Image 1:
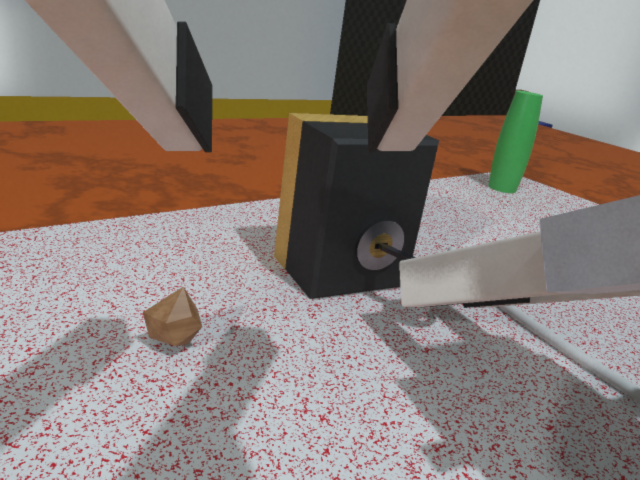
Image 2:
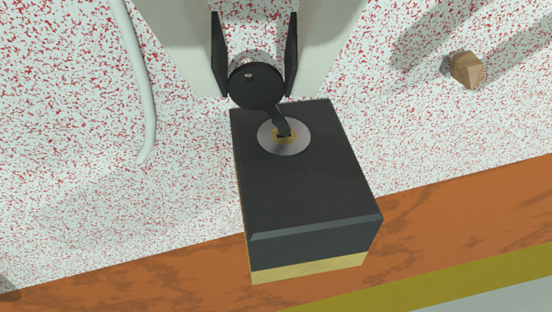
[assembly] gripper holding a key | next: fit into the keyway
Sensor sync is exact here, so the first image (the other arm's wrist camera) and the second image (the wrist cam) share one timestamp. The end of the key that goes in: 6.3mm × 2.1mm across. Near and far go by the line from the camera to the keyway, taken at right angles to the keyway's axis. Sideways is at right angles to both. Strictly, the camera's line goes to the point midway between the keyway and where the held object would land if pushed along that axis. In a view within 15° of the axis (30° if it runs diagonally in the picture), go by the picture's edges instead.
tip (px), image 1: [379, 245]
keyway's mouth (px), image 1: [381, 245]
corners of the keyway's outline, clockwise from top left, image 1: [375, 243], [388, 242], [386, 247], [374, 249]
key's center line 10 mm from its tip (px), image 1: [398, 253]
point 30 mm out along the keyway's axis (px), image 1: [419, 277]
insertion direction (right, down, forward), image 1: [-0.43, -0.42, 0.80]
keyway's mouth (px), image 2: [283, 135]
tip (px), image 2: [286, 135]
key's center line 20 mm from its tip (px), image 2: [268, 107]
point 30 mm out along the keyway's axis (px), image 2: [287, 83]
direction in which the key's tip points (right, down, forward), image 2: [0.40, 0.55, 0.73]
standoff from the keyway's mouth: 1 mm
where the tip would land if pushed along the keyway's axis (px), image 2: [286, 136]
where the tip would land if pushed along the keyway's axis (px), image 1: [379, 244]

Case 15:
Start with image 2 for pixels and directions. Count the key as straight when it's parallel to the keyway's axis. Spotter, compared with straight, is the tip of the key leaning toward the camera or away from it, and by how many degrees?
Away from the camera, 5.8°

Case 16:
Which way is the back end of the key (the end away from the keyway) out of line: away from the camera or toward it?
Toward it

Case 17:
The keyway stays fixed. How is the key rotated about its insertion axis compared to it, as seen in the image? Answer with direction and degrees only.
clockwise 9.1 degrees

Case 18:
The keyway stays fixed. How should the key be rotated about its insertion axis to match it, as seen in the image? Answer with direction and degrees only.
counterclockwise 9.1 degrees

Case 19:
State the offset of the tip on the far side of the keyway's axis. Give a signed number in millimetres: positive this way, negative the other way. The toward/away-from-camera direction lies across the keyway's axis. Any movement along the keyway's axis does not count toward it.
0

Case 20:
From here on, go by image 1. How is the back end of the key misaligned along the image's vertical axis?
Tilted up

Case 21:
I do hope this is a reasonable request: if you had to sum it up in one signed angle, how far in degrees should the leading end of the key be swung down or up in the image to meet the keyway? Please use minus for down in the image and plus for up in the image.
+13.8°
